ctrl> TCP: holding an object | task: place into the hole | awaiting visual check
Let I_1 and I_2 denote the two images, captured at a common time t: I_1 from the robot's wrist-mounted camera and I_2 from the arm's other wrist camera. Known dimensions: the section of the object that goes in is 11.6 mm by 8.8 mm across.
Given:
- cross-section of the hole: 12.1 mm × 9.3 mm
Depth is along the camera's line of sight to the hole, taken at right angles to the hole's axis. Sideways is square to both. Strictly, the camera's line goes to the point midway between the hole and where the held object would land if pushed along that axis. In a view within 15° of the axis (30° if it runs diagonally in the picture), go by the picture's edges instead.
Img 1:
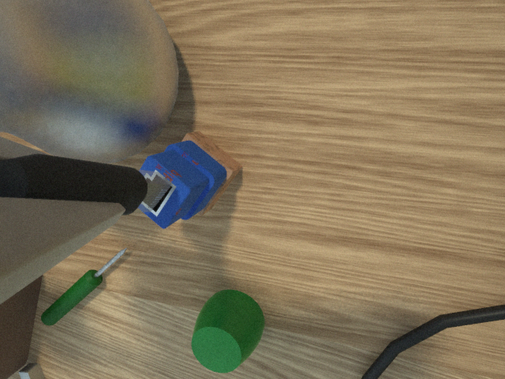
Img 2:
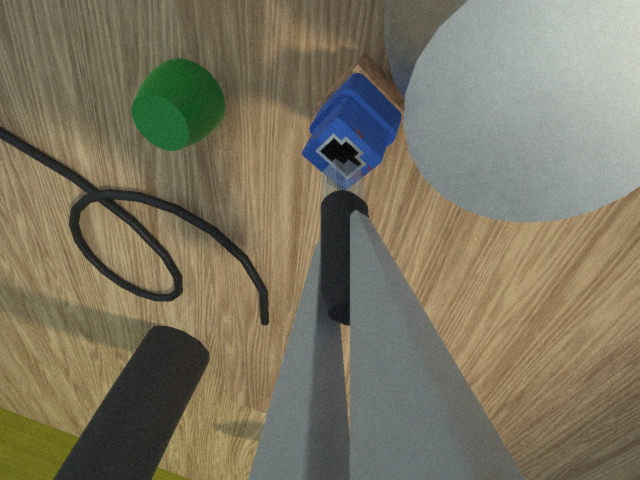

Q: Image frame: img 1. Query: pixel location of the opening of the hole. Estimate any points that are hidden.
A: (156, 193)
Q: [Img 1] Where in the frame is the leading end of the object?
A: (154, 191)
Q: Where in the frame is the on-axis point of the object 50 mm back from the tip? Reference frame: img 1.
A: (16, 187)
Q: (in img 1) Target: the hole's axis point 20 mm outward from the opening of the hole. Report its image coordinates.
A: (118, 210)
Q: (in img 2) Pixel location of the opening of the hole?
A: (340, 157)
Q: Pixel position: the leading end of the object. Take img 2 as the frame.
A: (342, 174)
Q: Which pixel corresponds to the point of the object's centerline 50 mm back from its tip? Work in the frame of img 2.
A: (349, 306)
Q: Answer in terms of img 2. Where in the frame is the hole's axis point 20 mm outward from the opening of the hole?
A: (324, 194)
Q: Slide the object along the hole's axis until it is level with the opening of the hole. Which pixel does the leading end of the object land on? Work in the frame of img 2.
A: (346, 165)
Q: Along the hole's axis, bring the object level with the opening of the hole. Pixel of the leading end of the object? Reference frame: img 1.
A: (162, 188)
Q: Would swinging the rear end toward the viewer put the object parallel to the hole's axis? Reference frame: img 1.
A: No
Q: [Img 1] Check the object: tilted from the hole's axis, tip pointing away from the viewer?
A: Yes
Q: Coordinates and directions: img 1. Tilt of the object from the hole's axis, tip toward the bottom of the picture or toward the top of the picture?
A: Down
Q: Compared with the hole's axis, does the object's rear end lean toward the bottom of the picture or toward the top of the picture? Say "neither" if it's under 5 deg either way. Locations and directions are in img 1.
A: Up
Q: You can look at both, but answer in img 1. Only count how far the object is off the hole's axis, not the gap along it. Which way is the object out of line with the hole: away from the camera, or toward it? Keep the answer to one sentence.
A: It is out of line toward the camera.
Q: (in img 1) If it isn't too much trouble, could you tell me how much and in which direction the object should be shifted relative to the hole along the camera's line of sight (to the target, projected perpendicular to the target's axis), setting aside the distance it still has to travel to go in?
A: 3.3 mm away from the camera
